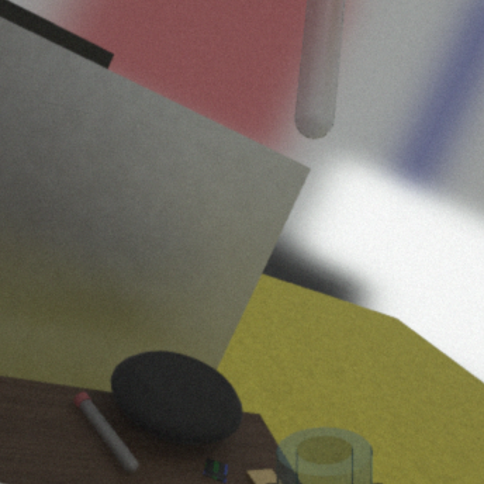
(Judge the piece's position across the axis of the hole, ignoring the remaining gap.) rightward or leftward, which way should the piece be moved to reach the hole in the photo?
rightward
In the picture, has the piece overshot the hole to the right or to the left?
It has overshot to the left.
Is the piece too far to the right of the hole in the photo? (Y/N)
N
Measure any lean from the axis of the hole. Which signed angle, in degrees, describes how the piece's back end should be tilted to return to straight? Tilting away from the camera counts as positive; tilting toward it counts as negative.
-11.7°
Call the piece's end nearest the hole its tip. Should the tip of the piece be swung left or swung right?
It should be swung right.
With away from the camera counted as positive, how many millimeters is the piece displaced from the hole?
8 mm
